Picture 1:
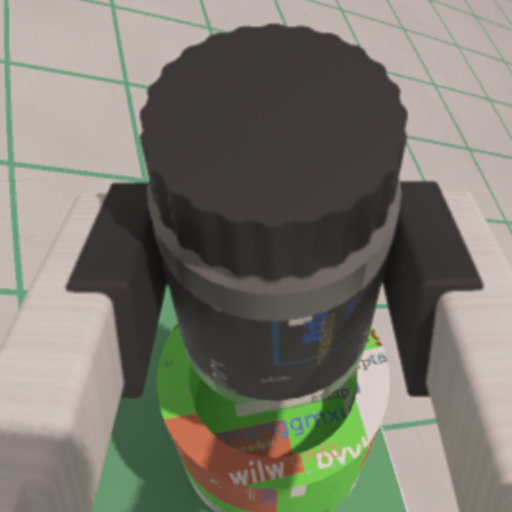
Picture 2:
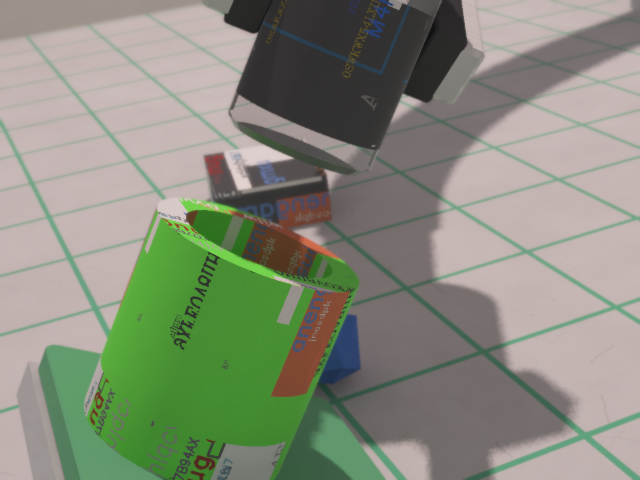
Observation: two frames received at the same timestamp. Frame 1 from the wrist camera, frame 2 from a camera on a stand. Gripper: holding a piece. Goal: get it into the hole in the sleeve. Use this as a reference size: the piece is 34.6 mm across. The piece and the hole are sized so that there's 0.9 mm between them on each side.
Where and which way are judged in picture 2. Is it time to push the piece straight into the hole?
Yes. It's lined up and straight, so slide it straight in.
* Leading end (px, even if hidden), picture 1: (275, 327)
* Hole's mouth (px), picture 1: (273, 376)
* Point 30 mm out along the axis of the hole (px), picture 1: (272, 314)
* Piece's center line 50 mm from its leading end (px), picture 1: (273, 160)
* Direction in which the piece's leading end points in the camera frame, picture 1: [0.01, 0.63, 0.78]
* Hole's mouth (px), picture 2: (259, 242)
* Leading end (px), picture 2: (296, 148)
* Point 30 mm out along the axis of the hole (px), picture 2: (308, 122)
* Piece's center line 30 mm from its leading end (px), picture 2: (347, 22)
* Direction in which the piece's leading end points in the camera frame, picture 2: [-0.38, 0.90, 0.22]
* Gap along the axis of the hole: 23.7 mm
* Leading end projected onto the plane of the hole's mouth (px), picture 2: (258, 242)
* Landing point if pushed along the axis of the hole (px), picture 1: (275, 374)
